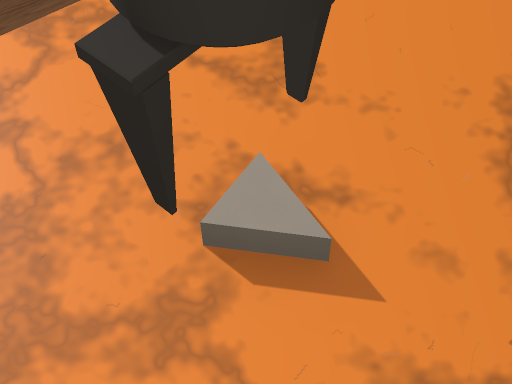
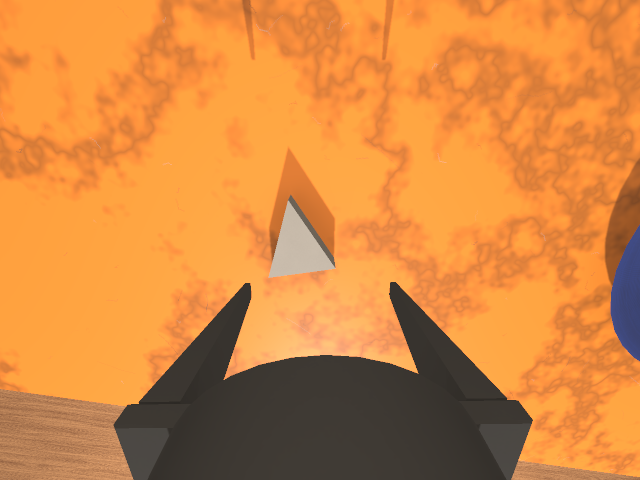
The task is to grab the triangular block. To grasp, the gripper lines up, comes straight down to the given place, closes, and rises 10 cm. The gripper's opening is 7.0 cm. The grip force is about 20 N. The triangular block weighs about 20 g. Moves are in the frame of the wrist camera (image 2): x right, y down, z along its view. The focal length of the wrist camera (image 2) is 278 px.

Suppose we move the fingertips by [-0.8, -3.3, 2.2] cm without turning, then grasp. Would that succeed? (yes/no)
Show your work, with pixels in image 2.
Open fingertips: [247, 226] and [367, 226]
Their height above the table: 3.6 cm
Way in: clear.
Between the pads: nothing. They close 1.7 cm short of it.
Answer: no
